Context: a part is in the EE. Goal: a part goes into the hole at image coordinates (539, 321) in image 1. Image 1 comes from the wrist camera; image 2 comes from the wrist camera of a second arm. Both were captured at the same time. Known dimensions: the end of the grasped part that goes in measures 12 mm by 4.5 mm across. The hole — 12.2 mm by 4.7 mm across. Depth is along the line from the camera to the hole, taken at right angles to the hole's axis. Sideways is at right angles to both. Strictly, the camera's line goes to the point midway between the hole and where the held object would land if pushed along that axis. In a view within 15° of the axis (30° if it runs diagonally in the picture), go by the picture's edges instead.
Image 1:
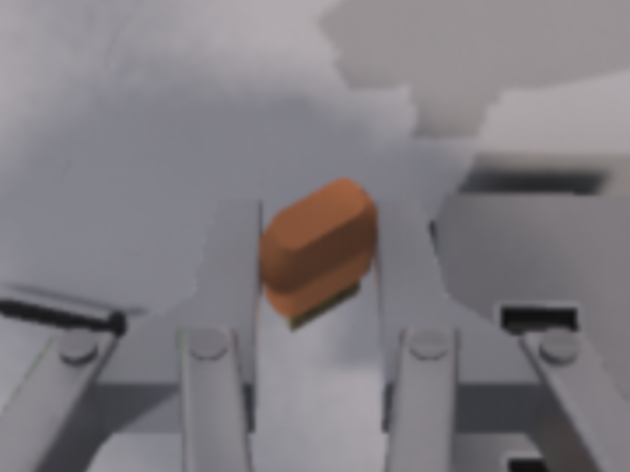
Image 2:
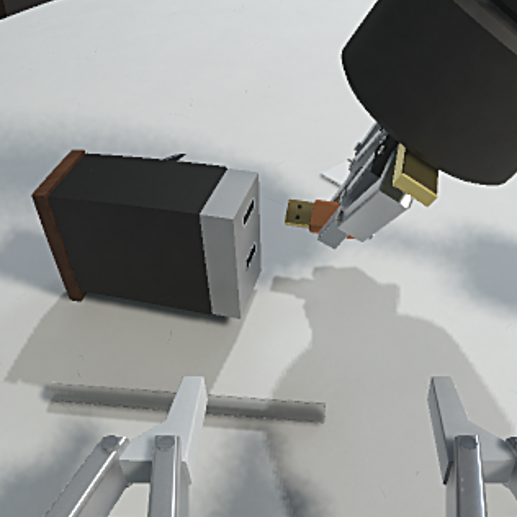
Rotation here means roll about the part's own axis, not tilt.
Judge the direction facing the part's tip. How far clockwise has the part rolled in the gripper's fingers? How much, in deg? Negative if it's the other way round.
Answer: 31
